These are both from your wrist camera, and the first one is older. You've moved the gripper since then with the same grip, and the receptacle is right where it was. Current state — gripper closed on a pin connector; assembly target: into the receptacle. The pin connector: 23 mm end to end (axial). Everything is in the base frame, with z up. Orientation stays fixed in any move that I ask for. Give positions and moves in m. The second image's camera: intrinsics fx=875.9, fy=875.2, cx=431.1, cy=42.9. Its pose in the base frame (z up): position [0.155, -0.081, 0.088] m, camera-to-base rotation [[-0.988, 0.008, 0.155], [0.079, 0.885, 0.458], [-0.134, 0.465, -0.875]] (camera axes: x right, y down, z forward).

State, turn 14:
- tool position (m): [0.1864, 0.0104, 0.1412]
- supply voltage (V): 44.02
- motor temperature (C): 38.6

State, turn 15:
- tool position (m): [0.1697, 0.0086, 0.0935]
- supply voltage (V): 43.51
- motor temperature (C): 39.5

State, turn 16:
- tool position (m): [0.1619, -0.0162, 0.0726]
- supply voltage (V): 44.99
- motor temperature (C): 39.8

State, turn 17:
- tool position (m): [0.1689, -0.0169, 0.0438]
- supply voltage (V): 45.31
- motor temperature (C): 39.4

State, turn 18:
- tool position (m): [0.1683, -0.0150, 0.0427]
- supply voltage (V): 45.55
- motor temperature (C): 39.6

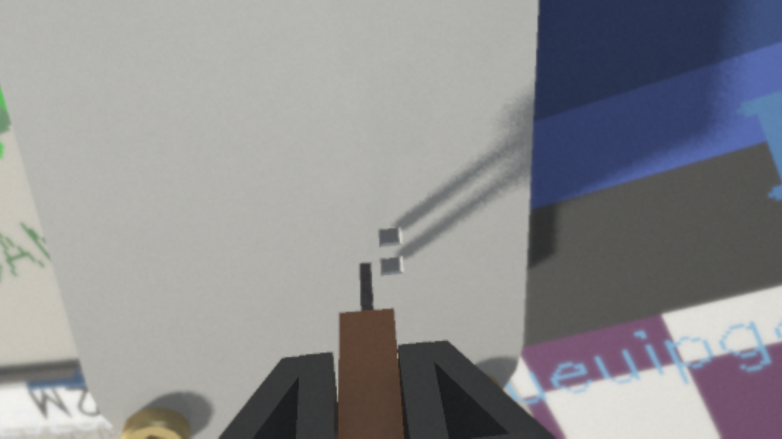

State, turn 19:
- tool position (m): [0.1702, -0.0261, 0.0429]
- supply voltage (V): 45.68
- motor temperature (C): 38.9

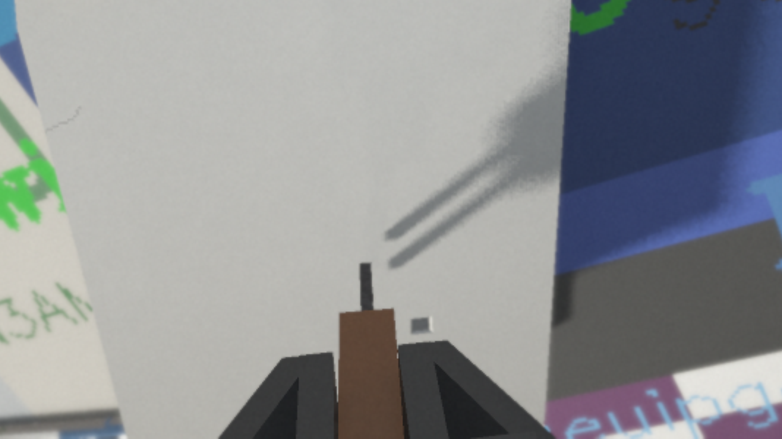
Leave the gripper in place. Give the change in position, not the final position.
[0.0000, 0.0000, 0.0000]
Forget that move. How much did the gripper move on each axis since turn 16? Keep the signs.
[0.0083, -0.0099, -0.0297]
